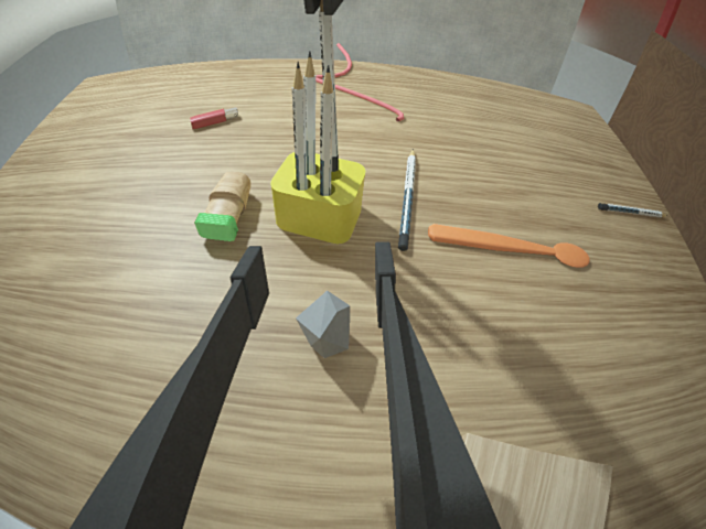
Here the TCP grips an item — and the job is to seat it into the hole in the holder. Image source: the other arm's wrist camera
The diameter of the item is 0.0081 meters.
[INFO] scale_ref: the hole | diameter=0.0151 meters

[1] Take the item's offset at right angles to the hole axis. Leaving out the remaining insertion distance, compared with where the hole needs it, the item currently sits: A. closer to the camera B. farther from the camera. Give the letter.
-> B
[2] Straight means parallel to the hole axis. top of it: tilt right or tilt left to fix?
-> right
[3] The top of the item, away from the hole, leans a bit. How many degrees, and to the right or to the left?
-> 5° to the left
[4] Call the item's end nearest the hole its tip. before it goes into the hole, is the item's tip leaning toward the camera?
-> yes
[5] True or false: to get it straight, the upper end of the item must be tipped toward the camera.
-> True
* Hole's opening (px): (333, 174)
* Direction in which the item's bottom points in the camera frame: [0.02, 0.68, 0.74]
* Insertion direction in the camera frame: [-0.07, 0.59, 0.81]
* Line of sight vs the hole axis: 50 degrees
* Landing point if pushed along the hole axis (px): (334, 171)
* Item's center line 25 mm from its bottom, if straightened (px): (335, 143)
